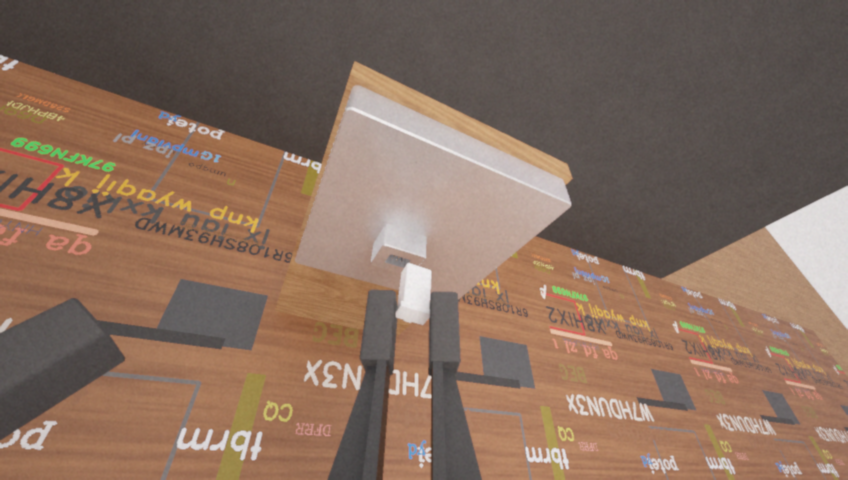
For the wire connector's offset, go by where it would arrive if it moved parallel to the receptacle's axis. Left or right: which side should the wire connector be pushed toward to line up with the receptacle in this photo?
left

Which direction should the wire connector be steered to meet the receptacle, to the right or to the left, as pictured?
It should be steered to the left.

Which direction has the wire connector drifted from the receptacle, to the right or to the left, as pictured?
It has drifted to the right.

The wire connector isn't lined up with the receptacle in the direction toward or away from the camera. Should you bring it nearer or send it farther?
Farther

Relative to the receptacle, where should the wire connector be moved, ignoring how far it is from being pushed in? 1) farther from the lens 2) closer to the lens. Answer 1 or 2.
1

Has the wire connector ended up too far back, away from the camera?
No

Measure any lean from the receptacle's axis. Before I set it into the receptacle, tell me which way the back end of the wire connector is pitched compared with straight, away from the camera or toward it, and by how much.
Toward the camera by 6.8°

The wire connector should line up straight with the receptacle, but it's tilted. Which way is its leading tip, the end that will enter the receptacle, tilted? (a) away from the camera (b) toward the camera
a

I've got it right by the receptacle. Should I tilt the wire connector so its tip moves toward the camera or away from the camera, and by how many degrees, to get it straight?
Tip toward the camera, 6.8°

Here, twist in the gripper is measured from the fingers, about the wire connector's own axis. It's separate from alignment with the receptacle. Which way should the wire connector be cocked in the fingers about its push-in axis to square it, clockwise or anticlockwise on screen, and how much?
anticlockwise, 23.1°

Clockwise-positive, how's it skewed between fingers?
+23.1°
